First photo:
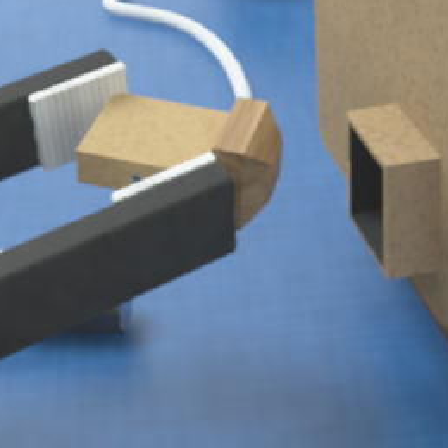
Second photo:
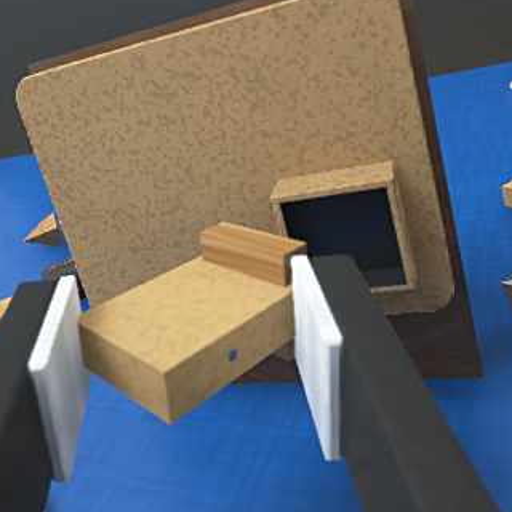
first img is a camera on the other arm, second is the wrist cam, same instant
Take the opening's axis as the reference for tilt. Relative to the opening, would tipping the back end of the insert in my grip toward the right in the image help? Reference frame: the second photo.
Yes
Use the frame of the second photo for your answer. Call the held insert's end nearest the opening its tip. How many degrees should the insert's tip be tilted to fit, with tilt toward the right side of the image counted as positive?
-28°
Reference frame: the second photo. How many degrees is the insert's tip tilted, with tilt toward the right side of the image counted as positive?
28°
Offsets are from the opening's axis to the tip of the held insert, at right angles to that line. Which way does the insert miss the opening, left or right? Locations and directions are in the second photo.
left
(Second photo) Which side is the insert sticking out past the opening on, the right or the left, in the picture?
left
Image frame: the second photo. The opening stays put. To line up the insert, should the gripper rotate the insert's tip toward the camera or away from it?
Rotate the tip 5° away from the camera.
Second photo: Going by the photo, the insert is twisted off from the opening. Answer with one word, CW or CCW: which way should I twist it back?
CCW
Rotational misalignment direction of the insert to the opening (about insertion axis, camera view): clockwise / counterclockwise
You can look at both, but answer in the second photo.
clockwise
